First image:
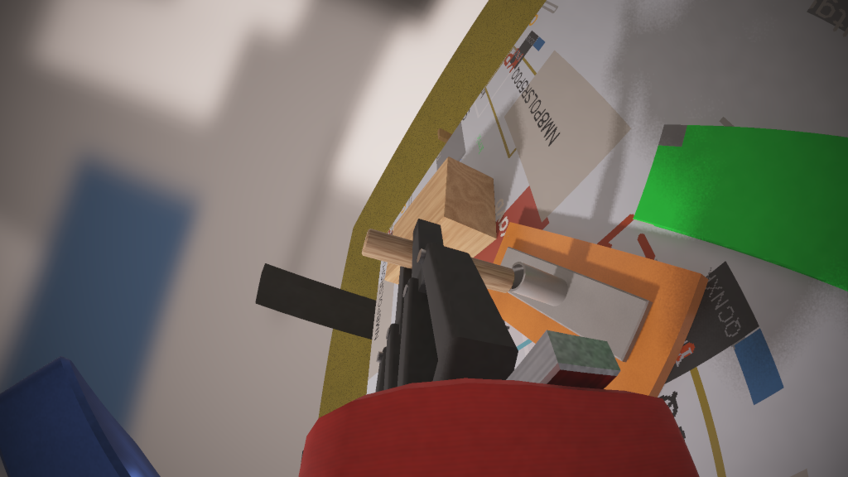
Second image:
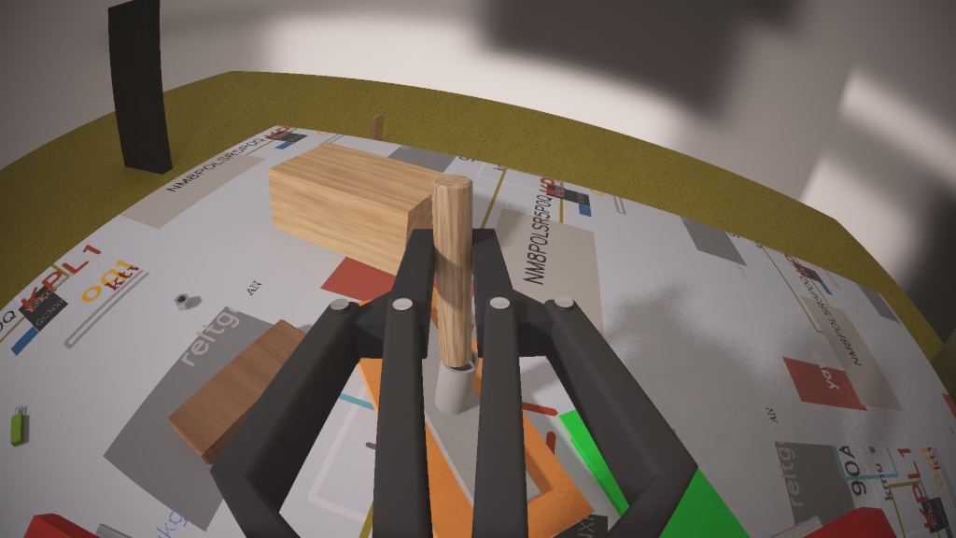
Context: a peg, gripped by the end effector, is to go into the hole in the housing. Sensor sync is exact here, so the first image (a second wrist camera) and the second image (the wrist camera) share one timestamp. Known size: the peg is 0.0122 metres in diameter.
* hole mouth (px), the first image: (515, 276)
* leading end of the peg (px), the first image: (509, 281)
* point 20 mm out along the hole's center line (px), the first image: (482, 263)
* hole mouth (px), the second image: (460, 358)
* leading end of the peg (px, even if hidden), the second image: (455, 357)
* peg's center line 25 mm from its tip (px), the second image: (454, 305)
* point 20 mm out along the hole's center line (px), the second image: (467, 322)
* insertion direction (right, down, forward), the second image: [-0.17, 0.80, 0.58]
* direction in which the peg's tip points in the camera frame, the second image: [-0.01, 0.86, 0.52]
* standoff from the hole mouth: 3 mm
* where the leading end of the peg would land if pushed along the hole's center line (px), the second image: (454, 362)
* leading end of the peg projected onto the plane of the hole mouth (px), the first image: (514, 282)

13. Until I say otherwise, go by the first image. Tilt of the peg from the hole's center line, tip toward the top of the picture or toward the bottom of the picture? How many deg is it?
5° up

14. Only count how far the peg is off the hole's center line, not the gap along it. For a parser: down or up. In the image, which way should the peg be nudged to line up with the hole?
up

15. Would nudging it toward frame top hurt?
No

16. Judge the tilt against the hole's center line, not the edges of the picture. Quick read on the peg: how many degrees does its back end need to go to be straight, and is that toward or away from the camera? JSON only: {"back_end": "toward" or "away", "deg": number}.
{"back_end": "toward", "deg": 9}

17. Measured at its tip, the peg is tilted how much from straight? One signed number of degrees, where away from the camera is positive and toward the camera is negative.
-9°
